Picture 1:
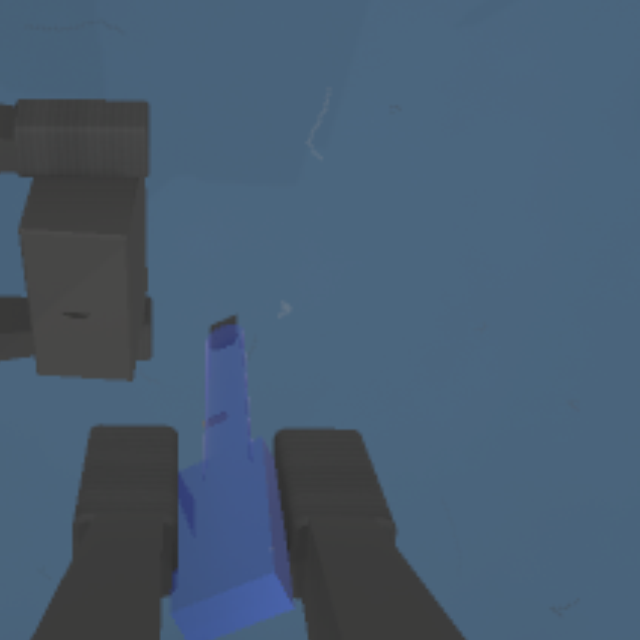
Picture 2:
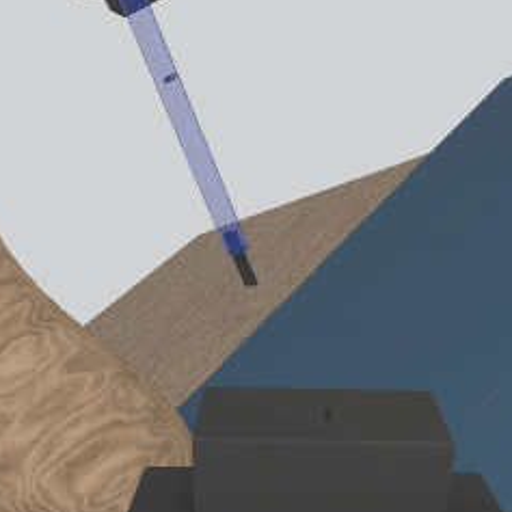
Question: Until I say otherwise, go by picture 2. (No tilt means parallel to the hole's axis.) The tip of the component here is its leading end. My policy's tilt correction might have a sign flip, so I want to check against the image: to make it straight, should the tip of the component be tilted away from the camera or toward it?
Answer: The tip should be tilted away from the camera.

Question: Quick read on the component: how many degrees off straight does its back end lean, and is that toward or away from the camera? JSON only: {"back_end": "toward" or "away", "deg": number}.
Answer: {"back_end": "away", "deg": 2}

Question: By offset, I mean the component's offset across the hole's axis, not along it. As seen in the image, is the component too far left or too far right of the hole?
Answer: Too far left

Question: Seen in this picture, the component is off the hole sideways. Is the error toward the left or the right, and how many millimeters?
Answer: Toward the left, 11.4 mm

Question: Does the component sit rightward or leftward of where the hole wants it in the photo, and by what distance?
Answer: Leftward, 11.4 mm

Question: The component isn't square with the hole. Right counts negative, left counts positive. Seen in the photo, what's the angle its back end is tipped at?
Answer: 23°

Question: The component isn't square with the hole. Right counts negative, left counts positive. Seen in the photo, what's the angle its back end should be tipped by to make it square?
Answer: -23°

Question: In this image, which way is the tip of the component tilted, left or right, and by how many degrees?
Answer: Right, 23 degrees

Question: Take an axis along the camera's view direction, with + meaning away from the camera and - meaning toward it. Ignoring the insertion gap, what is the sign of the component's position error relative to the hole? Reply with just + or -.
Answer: +
